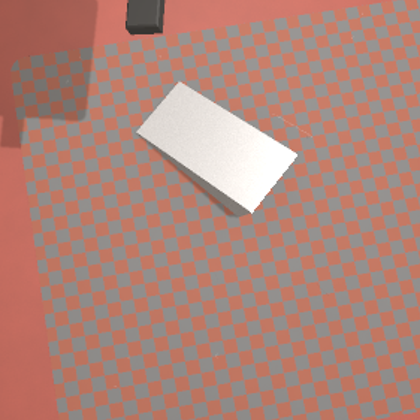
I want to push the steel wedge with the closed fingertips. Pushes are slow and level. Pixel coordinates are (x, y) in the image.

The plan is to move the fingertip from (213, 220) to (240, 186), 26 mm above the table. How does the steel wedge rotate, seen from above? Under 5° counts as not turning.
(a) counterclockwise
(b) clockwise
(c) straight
a
